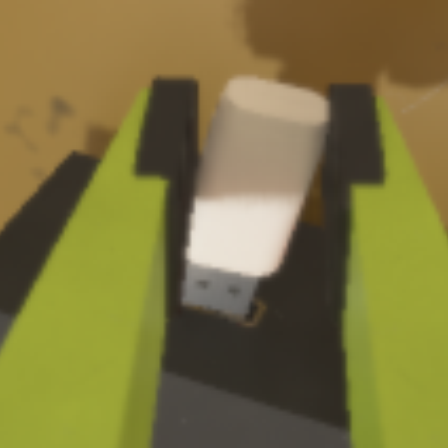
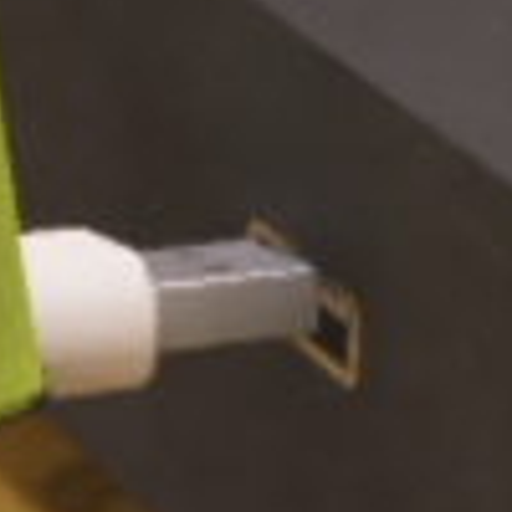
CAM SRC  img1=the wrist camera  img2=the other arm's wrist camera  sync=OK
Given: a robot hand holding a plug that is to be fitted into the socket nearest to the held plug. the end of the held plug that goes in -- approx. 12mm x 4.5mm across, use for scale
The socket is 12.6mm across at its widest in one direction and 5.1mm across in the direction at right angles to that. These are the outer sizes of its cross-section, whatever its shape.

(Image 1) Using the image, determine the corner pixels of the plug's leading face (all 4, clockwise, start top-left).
(178, 283), (247, 297), (245, 316), (175, 302)

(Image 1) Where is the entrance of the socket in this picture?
(221, 302)

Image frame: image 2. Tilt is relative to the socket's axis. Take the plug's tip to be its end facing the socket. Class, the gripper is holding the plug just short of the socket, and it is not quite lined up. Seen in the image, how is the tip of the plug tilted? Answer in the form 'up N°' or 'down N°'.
down 8°

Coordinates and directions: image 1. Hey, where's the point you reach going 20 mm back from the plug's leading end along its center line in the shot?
(239, 217)

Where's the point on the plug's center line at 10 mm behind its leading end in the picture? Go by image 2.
(144, 302)

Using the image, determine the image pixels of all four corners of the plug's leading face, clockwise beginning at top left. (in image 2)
(249, 239), (317, 266), (320, 333), (252, 303)

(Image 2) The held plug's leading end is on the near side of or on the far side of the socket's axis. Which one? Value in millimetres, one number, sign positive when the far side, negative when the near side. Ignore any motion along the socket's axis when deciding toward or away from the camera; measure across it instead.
-2.2

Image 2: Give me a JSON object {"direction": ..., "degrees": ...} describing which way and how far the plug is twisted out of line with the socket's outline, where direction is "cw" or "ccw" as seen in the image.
{"direction": "ccw", "degrees": 17}

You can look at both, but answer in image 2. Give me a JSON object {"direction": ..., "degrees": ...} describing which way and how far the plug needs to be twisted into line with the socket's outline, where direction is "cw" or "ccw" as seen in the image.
{"direction": "cw", "degrees": 17}

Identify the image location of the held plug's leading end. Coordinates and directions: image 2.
(283, 285)

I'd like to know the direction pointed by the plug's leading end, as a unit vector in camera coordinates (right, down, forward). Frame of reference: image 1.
[-0.27, 0.79, 0.54]

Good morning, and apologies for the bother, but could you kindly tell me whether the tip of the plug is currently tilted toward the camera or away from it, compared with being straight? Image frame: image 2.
Toward

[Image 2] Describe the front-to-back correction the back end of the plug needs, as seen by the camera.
Leaning toward the camera

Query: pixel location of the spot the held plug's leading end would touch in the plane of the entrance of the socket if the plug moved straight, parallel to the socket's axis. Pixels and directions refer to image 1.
(210, 309)

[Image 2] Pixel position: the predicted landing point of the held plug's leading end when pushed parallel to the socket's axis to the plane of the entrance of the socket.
(310, 278)

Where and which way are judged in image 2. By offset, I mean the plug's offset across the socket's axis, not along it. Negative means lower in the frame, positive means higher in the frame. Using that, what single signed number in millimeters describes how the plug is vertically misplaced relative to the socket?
+1.4 mm

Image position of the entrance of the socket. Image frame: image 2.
(302, 302)

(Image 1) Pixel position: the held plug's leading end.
(211, 299)
